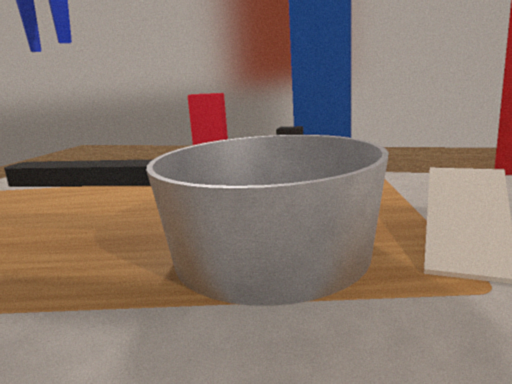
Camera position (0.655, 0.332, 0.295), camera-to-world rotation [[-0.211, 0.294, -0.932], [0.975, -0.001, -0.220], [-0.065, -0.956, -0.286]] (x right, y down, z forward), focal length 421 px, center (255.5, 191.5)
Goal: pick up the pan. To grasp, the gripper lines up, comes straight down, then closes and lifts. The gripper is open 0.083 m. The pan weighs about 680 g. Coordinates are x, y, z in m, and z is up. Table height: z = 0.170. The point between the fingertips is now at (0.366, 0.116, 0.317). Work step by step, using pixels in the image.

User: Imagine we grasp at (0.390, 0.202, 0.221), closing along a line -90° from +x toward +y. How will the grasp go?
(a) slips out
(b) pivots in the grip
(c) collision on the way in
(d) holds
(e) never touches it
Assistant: Open fingertips: (108, 183) and (217, 182)
Their height above the table: 0.051 m
Way in: a finger hits the pan at (99, 164).
Answer: c
